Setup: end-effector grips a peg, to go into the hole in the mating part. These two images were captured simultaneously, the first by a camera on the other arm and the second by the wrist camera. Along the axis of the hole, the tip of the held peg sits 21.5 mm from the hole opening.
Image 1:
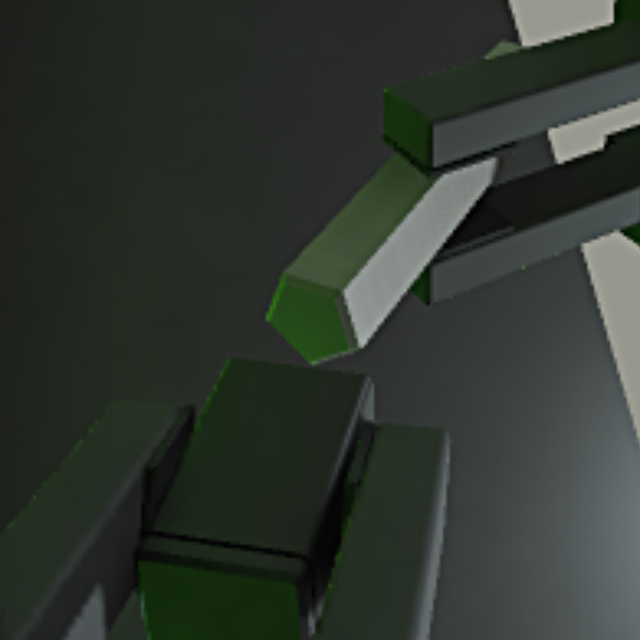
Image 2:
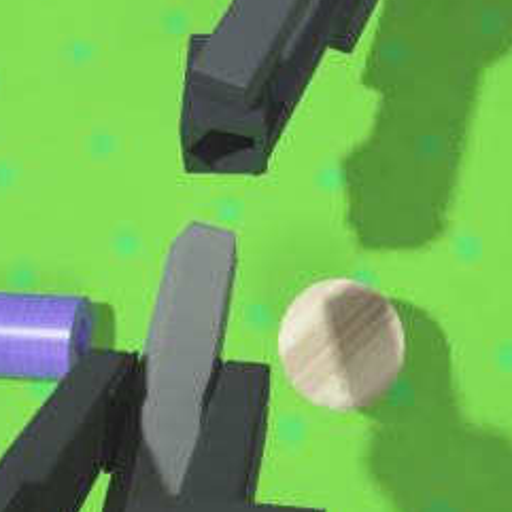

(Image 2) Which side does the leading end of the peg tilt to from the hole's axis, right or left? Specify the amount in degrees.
5.7° right
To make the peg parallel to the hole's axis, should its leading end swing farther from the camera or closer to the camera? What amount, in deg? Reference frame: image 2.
12.1° closer
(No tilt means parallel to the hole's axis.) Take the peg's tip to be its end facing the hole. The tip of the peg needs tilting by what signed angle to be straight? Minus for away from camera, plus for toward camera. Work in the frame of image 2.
+12.1°
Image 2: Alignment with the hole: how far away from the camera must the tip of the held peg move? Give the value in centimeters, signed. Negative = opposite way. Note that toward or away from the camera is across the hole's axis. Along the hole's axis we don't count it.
-0.6
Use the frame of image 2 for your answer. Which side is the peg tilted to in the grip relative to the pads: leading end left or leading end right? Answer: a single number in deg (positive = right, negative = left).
-0.6
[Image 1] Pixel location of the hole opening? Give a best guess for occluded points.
x=302, y=424
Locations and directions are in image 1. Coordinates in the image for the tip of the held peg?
x=309, y=324
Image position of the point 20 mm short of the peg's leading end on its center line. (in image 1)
x=371, y=251
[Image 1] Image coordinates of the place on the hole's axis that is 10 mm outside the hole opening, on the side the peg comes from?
x=324, y=370
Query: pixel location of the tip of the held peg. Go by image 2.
x=207, y=242
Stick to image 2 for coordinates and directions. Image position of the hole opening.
x=224, y=150
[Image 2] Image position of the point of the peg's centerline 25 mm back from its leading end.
x=188, y=333
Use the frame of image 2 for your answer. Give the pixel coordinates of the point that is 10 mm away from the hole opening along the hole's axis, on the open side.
x=222, y=185
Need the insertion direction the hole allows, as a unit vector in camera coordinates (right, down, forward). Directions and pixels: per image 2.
[-0.01, -0.74, 0.67]
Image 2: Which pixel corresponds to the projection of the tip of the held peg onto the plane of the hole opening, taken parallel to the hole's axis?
x=213, y=164
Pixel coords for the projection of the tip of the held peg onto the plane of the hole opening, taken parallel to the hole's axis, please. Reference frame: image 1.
x=262, y=435
